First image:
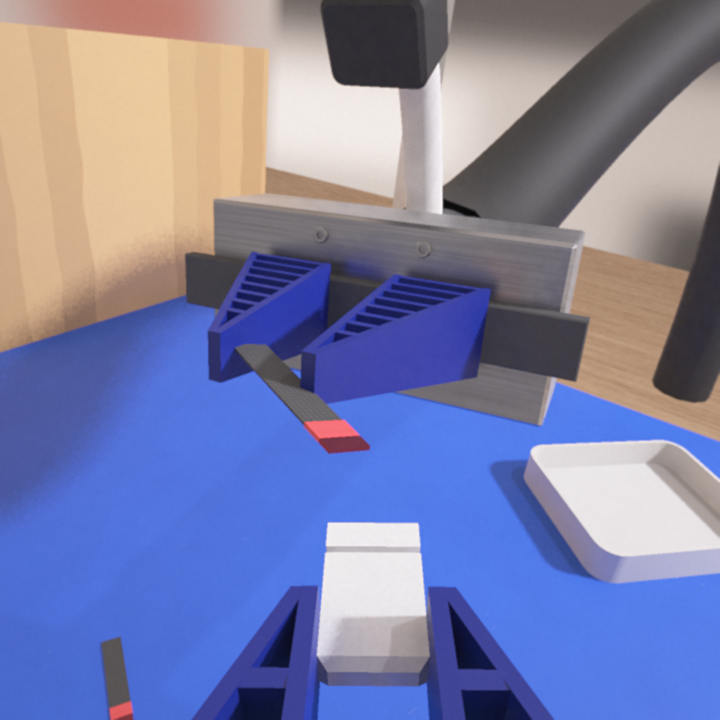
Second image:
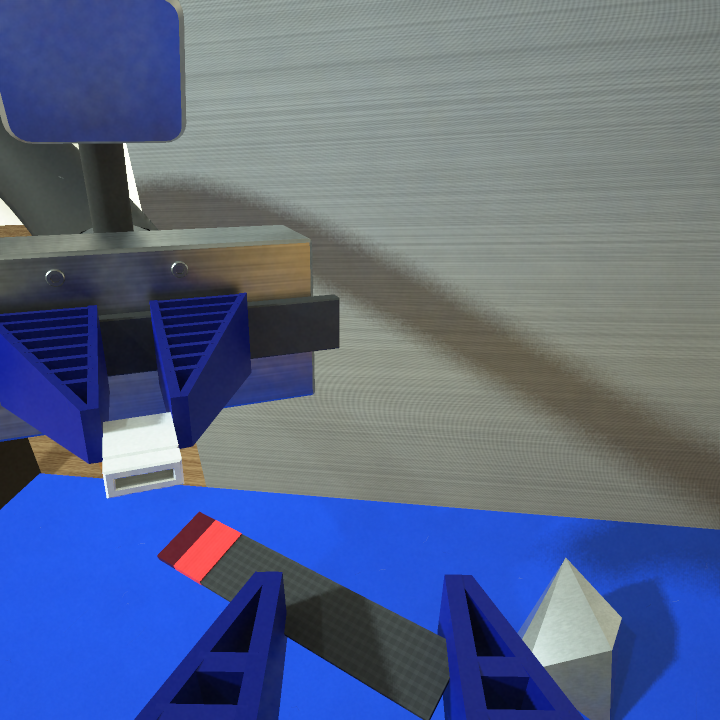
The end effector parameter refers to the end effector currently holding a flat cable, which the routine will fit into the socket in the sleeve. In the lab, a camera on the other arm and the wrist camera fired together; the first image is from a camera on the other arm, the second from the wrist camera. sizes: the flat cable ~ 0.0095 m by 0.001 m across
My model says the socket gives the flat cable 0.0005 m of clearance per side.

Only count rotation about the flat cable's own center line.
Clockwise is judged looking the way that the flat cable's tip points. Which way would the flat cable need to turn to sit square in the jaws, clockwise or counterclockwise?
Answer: Clockwise
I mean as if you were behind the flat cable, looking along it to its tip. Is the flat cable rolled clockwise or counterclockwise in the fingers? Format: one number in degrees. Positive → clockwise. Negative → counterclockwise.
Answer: -19
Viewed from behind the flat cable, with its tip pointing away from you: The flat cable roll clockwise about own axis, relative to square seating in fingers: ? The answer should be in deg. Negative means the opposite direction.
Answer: -19
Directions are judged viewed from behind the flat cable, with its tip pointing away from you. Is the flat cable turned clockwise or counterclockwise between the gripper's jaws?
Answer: Counterclockwise
